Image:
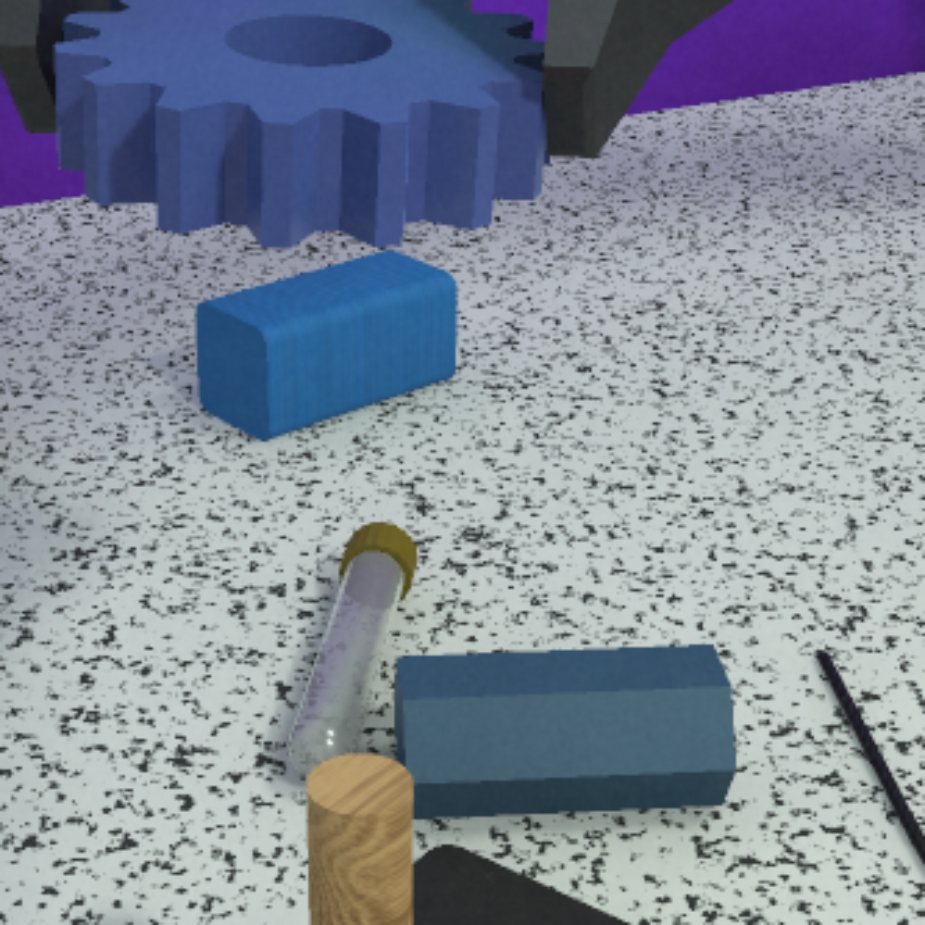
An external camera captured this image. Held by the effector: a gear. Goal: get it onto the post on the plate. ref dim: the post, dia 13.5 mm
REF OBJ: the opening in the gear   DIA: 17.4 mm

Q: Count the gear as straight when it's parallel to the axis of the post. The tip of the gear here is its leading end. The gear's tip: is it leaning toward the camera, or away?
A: away
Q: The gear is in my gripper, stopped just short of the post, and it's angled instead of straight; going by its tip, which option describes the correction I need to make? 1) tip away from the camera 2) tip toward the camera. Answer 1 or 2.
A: 2
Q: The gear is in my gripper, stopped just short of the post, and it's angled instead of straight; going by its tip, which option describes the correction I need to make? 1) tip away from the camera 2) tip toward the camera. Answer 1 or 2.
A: 2
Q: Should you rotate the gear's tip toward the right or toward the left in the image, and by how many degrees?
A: Toward the right, 2°
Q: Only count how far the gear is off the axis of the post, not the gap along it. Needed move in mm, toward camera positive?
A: -6.7 mm
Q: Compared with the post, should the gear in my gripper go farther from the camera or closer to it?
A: It should go farther from the camera.
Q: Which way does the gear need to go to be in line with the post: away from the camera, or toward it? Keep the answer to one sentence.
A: It needs to go away from the camera.
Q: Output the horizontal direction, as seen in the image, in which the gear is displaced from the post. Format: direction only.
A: left
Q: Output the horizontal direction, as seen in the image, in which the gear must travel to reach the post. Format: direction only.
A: right
